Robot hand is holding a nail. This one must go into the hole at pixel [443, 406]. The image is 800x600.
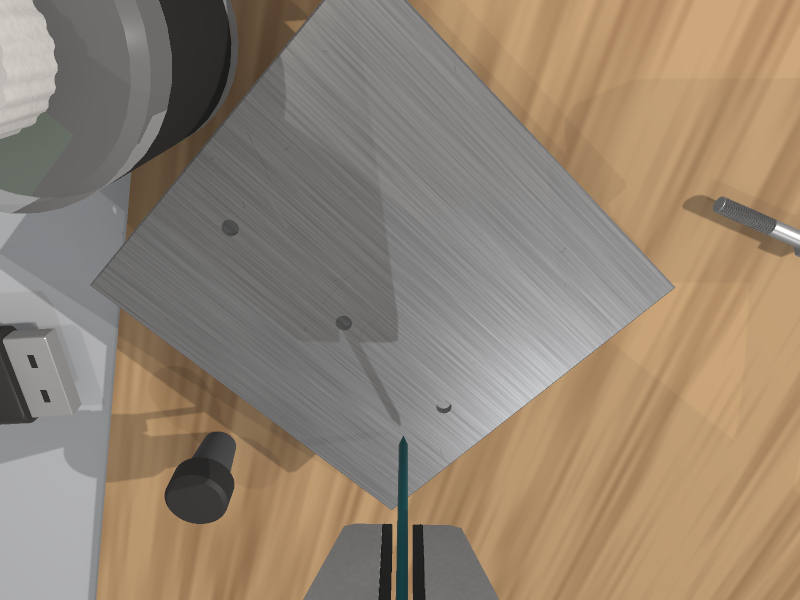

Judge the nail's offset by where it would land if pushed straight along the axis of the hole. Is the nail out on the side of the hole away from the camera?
Yes
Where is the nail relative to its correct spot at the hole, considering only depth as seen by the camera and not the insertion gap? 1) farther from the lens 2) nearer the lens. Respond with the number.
1
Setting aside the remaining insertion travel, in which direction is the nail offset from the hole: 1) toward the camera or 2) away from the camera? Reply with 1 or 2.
2
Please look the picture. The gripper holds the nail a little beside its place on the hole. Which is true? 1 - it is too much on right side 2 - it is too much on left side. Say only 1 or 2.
2
